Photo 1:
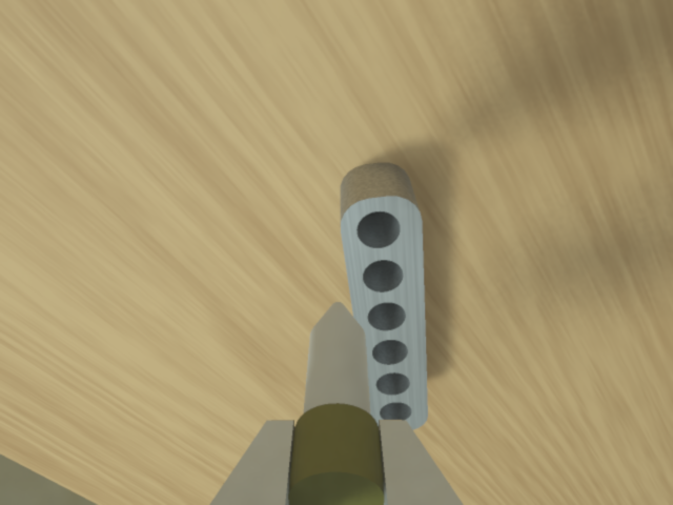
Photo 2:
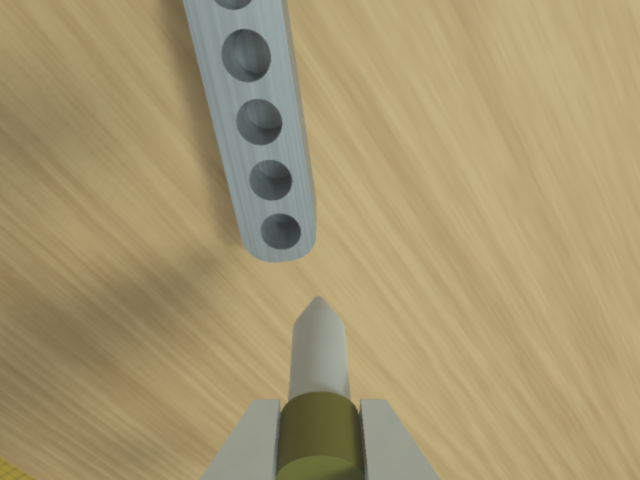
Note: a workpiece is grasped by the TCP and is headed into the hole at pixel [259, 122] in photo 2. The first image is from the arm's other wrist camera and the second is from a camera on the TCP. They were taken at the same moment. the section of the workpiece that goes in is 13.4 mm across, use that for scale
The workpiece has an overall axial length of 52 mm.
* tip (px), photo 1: (337, 306)
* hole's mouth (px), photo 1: (386, 316)
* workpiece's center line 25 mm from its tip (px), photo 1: (337, 379)
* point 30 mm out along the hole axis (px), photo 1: (394, 378)
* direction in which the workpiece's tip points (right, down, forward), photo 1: [0.01, -0.52, 0.85]
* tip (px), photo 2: (318, 300)
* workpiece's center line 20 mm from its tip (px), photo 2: (319, 353)
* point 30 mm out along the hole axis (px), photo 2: (244, 149)
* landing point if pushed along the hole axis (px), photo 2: (318, 234)
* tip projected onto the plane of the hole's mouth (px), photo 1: (337, 227)
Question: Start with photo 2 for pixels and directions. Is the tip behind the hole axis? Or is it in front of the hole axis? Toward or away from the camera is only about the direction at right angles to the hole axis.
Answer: behind
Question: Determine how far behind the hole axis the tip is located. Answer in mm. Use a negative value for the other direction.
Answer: +36
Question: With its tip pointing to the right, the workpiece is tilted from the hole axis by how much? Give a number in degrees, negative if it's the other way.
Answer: -1
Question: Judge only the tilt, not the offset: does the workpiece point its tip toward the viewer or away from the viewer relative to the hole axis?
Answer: toward
